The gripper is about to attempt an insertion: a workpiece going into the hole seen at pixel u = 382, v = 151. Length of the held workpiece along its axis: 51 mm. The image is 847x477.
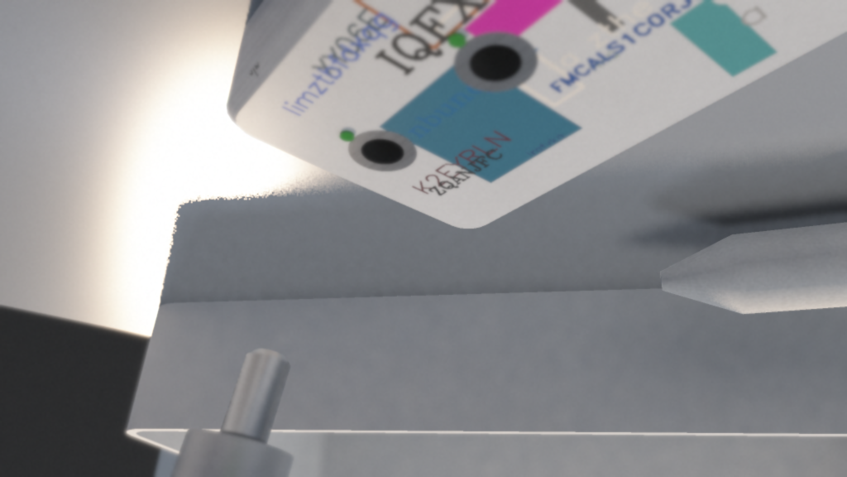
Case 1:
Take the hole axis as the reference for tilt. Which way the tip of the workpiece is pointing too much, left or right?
It points too much to the right.
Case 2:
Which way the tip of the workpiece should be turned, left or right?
It should be turned to the left.
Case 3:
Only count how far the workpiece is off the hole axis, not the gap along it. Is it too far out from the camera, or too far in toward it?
Too far out from the camera, 4.6 mm.
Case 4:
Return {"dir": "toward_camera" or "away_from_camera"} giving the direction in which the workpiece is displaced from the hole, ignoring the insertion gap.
{"dir": "away_from_camera"}
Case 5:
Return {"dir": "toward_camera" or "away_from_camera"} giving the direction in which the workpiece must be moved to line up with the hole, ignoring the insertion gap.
{"dir": "toward_camera"}
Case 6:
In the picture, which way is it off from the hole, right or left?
left
